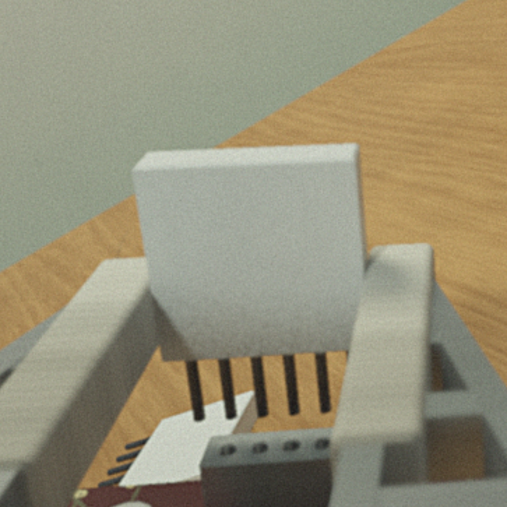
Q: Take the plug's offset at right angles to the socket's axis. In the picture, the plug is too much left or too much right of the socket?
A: Too much left
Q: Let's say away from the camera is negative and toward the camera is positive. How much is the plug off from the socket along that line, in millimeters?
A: -2.3 mm
